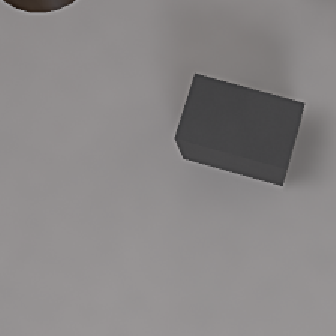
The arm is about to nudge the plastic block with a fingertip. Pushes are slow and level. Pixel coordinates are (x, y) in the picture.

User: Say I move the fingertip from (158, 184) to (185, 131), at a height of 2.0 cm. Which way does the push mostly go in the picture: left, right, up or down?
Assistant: up

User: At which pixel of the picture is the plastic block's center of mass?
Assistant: (241, 132)

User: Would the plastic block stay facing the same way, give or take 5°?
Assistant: No
